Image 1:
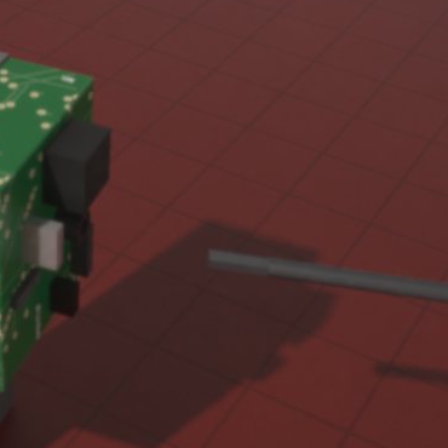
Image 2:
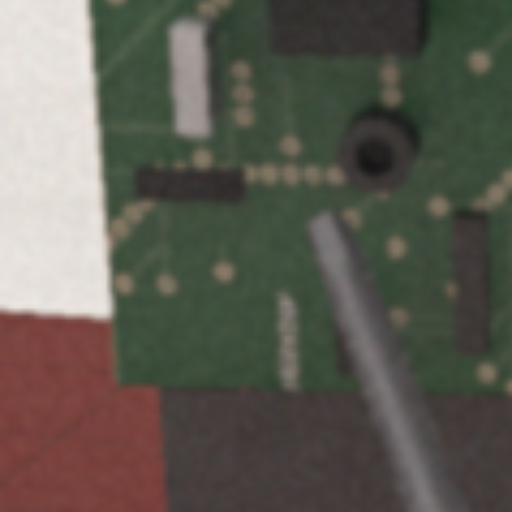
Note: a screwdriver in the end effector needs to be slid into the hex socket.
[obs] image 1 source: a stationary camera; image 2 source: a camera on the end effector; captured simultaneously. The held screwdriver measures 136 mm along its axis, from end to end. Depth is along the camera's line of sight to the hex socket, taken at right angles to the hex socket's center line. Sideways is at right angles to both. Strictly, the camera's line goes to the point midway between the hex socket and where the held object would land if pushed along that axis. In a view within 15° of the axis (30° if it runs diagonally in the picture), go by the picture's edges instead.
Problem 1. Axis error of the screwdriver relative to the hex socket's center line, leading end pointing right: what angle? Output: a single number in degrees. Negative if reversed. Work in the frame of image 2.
-16
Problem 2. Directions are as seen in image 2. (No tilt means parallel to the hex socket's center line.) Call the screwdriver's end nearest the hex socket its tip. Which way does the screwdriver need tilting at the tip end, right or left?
Right
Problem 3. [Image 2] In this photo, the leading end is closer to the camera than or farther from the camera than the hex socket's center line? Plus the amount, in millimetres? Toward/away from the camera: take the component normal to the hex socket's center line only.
0 mm
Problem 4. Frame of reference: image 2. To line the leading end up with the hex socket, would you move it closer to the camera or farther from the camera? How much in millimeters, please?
0 mm
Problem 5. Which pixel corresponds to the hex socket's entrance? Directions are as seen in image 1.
(84, 227)
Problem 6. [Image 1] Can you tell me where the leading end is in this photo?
(208, 258)
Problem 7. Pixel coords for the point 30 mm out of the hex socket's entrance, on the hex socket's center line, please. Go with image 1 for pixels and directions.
(252, 273)
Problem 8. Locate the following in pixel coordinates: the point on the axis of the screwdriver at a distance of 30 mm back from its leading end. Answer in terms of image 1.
(387, 284)
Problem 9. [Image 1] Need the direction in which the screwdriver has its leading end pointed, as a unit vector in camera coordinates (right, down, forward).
[-0.99, -0.14, 0.02]
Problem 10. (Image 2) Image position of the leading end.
(329, 232)
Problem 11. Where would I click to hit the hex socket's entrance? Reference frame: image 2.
(374, 157)
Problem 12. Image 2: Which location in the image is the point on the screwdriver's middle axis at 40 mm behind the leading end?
(421, 469)
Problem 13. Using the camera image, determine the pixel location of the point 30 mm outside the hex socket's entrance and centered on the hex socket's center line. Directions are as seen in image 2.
(310, 271)
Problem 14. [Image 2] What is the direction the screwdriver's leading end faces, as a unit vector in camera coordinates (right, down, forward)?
[-0.28, -0.45, 0.85]
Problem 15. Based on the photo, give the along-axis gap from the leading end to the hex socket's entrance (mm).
22 mm
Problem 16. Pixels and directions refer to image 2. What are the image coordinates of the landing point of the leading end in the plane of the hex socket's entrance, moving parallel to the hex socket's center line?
(375, 151)
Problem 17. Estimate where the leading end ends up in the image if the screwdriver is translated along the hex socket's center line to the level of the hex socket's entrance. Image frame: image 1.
(84, 224)
